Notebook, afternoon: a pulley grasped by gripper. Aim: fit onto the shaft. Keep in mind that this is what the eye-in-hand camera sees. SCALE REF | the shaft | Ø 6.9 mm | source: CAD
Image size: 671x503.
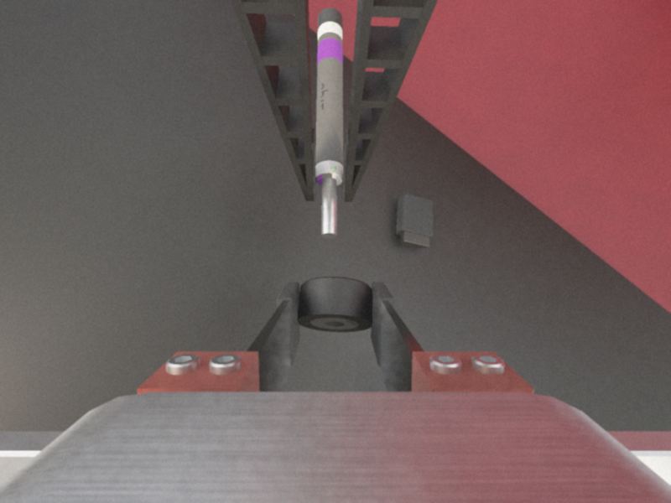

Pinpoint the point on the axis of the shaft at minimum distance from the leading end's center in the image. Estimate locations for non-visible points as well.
x=328, y=289
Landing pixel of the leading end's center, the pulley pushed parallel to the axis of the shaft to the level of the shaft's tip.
x=336, y=234
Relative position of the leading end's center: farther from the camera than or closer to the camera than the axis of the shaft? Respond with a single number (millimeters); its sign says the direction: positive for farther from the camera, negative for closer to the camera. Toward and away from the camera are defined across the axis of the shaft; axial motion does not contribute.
-1.2
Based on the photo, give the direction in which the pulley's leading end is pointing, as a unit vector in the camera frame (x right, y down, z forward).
[0.05, -0.91, 0.41]
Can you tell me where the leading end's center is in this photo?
x=336, y=288
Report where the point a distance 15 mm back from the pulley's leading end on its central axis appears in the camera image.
x=334, y=322
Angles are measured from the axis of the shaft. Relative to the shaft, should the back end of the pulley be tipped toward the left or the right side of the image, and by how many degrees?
Toward the right side, 3 degrees
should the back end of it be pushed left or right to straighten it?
right
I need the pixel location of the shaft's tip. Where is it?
x=329, y=235
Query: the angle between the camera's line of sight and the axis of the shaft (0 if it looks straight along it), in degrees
70°
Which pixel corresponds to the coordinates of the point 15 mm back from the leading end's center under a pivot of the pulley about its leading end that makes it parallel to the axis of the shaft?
x=336, y=323
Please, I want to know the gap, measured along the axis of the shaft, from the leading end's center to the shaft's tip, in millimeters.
25.0 mm
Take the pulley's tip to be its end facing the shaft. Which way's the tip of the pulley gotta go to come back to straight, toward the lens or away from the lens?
Toward
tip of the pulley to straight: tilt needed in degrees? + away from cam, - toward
-7°
